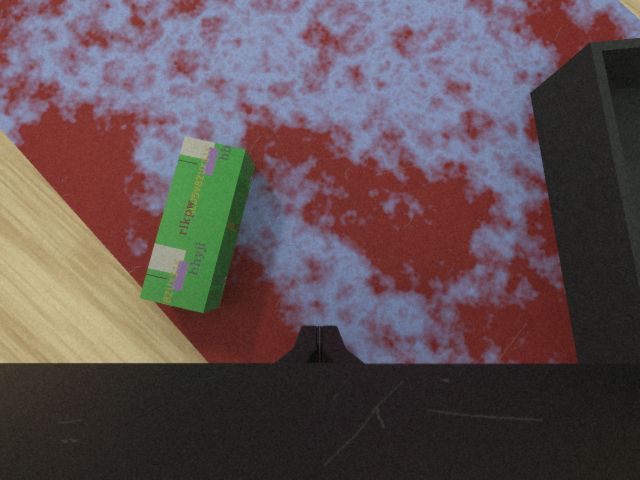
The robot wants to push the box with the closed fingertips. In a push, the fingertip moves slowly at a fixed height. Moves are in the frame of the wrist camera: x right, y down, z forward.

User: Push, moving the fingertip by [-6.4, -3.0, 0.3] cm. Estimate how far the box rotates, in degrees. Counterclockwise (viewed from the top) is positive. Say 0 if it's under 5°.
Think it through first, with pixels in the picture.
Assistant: The push goes from [319, 340] to [181, 274].
In the picture, it goes mostly left.
The center of mass is at [202, 225].
The push's line passes below the center of mass.
Pushing left, below the center of mass, turns it clockwise.
Answer: -34

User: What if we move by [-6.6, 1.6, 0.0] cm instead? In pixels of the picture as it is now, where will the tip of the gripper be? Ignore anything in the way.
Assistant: [174, 376]
